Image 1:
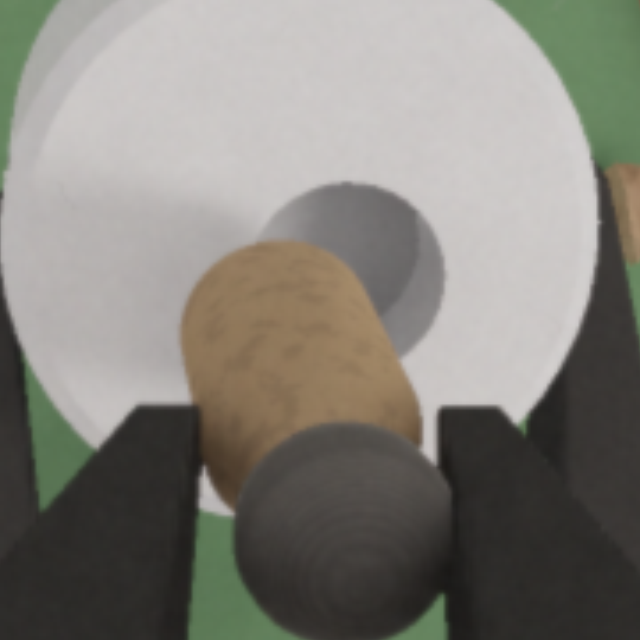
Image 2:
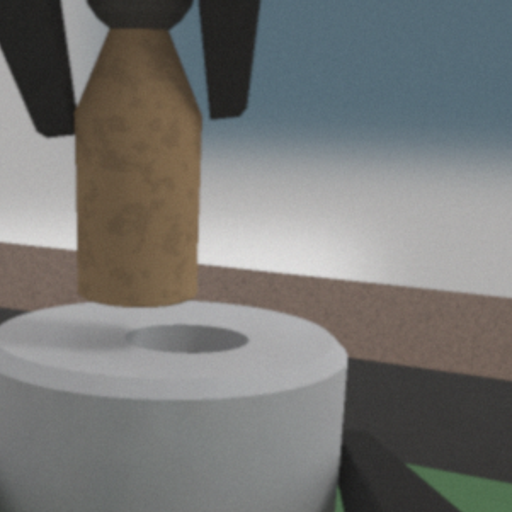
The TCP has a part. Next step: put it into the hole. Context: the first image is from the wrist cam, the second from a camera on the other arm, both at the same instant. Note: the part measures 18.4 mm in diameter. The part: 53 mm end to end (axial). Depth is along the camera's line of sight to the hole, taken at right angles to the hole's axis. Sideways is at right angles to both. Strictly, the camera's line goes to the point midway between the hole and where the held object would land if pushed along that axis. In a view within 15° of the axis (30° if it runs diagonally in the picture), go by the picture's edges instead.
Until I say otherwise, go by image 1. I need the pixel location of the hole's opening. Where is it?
[346, 281]

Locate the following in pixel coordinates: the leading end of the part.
[276, 331]

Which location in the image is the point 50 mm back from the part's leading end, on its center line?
[356, 565]

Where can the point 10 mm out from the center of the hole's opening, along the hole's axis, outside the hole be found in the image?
[361, 307]

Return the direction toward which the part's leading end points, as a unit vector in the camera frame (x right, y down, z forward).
[-0.17, -0.34, 0.92]

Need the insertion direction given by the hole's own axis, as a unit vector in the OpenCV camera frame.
[-0.17, -0.28, 0.94]

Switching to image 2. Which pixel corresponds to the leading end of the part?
[137, 293]

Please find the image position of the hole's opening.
[186, 337]

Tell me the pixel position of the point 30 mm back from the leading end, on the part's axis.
[138, 87]

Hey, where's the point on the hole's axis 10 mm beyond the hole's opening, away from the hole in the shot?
[188, 275]

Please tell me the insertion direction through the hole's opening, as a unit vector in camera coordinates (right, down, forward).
[-0.03, 0.95, 0.30]

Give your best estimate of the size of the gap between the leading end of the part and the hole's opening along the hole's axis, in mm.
7 mm

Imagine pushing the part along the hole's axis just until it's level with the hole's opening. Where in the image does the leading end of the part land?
[137, 340]

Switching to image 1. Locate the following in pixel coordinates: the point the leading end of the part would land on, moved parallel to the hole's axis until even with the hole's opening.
[268, 310]

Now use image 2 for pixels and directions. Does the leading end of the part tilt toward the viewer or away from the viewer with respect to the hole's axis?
Away

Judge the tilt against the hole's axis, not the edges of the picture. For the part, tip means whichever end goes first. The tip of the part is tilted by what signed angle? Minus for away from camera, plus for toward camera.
-3°

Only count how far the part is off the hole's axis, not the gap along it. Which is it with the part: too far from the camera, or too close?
Too close to the camera, 2 mm.

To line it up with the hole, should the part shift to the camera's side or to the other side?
the other side

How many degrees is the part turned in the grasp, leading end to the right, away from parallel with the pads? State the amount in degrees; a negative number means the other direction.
-8
